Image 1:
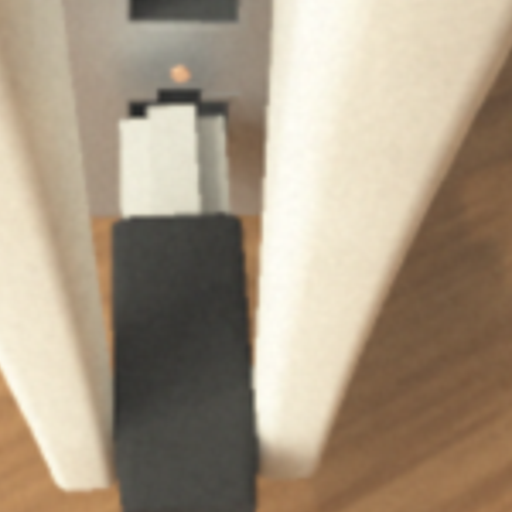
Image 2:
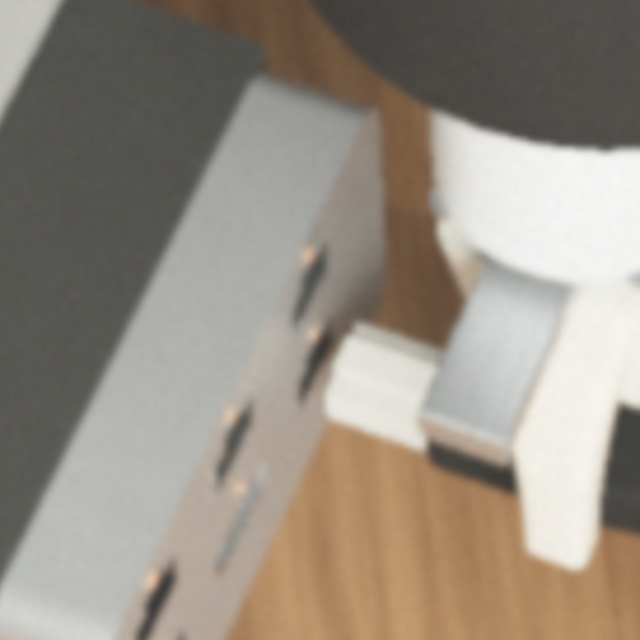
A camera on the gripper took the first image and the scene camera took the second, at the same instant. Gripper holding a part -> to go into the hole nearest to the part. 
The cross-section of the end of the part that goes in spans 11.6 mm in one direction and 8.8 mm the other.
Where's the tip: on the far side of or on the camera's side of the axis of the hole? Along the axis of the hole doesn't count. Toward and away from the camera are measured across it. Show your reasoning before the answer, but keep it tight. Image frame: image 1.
Image 1: tip at (172,134), hole at (177,118)
Image 2: tip at (342,369), hole at (315,363)
Let g be the gap along the axis, d the offset away from image 1's camera, and s the offset to the right in image 1
s ≈ -0.7 mm
In image 1 it looks 1.8 mm out along the axis: 0.79 g + 0.61 d = 1.8
In image 2 it looks 3.7 mm out along the axis: 0.97 g + 0.2 d + 0.09 s = 3.7
Solving: g = 4.5 mm, d = -2.8 mm
So: Camera's side
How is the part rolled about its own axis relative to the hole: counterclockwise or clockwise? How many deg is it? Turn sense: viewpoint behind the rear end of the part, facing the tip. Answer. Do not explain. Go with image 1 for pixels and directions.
Counterclockwise, 3°
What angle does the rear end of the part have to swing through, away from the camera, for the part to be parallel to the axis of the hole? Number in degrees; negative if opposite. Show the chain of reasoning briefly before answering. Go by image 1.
If it were straight, the part would be seen about 53° from end-on
It's seen about 53° from end-on
Its rear end leans 53 - 53 = 0°
So: 0
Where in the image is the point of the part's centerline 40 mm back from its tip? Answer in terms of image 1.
(187,456)
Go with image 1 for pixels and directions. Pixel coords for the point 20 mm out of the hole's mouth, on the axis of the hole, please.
(184,262)
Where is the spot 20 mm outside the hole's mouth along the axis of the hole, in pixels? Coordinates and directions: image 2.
(449,411)
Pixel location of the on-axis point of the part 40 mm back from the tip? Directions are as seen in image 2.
(614,465)
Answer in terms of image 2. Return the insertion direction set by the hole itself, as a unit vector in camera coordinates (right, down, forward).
[-0.92, -0.34, 0.16]
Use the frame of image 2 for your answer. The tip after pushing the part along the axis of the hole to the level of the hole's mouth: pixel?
(312,358)
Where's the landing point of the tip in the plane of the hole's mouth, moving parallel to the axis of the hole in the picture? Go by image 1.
(171,104)
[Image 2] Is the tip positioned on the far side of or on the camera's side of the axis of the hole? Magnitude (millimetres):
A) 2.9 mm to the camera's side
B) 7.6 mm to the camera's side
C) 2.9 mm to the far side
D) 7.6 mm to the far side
A
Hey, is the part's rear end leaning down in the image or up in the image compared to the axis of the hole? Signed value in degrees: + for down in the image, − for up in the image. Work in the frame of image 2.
0
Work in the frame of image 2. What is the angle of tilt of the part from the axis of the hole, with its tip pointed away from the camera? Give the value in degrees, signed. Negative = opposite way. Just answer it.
0
